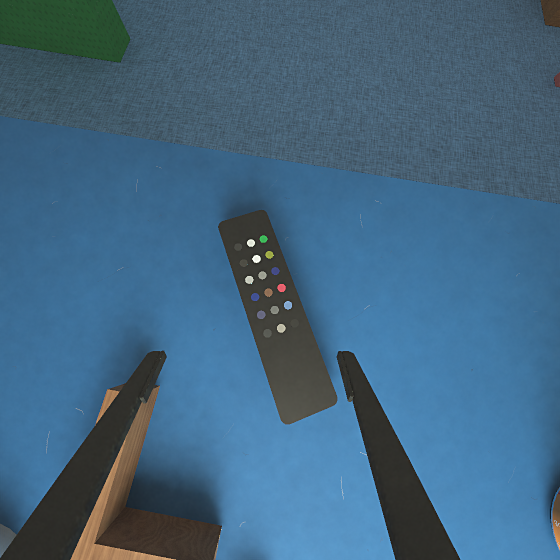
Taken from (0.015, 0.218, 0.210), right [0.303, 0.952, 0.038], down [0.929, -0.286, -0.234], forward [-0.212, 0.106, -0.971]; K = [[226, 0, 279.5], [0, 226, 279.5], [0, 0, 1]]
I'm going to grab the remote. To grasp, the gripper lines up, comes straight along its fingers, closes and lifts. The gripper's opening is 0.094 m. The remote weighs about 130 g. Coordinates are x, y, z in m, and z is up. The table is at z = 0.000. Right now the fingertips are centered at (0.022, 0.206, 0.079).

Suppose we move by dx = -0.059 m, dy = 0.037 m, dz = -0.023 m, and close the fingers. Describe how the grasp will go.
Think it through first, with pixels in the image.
Open fingertips: (216, 251) and (346, 253)
Their height above the table: 0.056 m
Way in: clear.
Between the pads: nothing. They close 0.046 m to the side of it.
Answer: The fingers miss it, and close on air.

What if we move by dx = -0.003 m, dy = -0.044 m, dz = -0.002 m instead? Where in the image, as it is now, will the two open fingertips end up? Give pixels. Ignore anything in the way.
(84, 374) and (260, 374)

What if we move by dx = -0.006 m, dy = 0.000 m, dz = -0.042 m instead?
(190, 340) and (318, 340)

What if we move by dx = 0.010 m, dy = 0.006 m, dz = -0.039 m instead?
(201, 361) and (334, 361)

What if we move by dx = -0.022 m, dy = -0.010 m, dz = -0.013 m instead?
(151, 321) and (303, 321)
